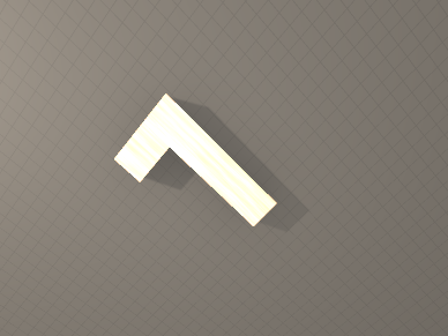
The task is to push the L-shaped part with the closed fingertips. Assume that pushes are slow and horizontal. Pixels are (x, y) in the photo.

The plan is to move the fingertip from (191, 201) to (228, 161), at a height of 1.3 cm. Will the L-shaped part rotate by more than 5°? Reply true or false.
true
